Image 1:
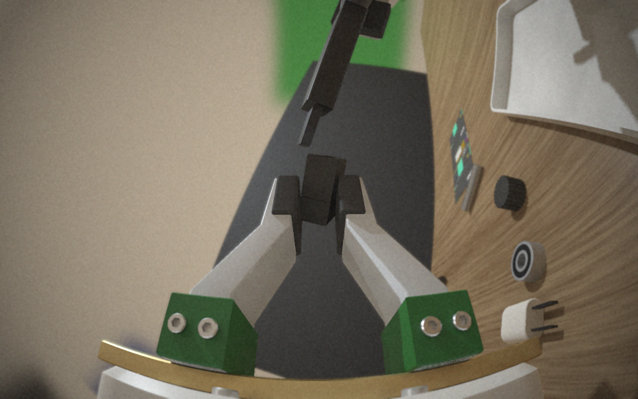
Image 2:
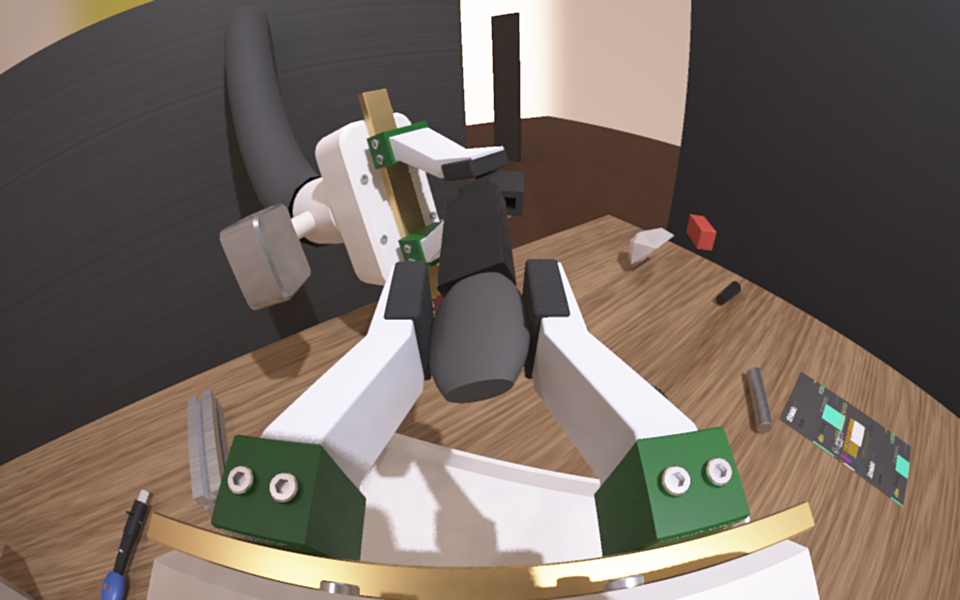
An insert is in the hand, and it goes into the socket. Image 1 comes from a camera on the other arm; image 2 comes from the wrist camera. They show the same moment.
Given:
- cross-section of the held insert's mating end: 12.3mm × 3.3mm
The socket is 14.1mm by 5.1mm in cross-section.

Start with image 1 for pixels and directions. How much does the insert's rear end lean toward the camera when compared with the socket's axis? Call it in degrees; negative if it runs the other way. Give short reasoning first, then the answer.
Tip at (303, 145)
50 mm back along its center line: (345, 27)
If it were straight, that would be at (326, 18)
The difference has a component of 4.5 px away from the camera
At about 1.15 px/mm, that's 4.5 / 1.15 = 3.9 mm
Its rear end leans asin(3.9 / 50) = 4° that way, so its tip points toward the camera
So: -4
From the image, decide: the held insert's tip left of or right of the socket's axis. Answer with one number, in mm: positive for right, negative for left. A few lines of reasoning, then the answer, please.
Tip at (303, 145), socket at (329, 156)
Gap along the axis ≈ 2.5 mm
Pushed straight in, it lands at (302, 152)
Its miss has a component of 27.2 px left
Scale that way ≈ 2.75 px/mm
Offset = 27.2 / 2.75 = 9.9 mm
So: -9.9
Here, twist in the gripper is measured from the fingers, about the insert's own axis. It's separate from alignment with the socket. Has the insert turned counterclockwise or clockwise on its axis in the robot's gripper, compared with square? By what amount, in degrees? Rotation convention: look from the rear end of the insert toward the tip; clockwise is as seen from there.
counterclockwise, 25°
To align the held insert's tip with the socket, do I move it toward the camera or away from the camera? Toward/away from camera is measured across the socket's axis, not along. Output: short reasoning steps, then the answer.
Image 1: tip at (303, 145), socket at (329, 156)
Image 2: tip at (475, 185), socket at (497, 202)
Let g be the gap along the axis, d the offset away from image 1's camera, and s the offset to the right in image 1
s ≈ -9.9 mm
In image 1 it looks 2.3 mm out along the axis: 1.0 g + 0.03 d = 2.3
In image 2 it looks -9.4 mm across the axis (right is positive): 0.92 d + 0.38 s = -9.4
Solving: g = 2.5 mm, d = -6.1 mm
So: away
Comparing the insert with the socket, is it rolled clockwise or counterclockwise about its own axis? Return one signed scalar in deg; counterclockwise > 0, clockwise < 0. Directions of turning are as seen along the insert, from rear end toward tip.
25
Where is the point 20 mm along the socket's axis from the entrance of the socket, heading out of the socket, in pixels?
(337, 104)
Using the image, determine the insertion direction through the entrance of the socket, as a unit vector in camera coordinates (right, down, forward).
[-0.16, 0.97, 0.20]
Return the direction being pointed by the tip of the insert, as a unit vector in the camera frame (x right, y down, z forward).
[-0.32, 0.94, 0.11]
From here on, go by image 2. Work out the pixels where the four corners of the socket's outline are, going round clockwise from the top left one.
(479, 196), (516, 197), (515, 209), (479, 207)
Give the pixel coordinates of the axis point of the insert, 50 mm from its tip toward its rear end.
(476, 270)
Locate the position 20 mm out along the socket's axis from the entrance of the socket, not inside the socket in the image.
(494, 225)
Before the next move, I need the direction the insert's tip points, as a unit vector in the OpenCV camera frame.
[-0.01, -0.70, 0.71]
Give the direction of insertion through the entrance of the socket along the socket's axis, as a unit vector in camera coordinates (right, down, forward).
[0.11, -0.60, 0.79]
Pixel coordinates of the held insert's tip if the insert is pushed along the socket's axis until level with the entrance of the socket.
(475, 182)
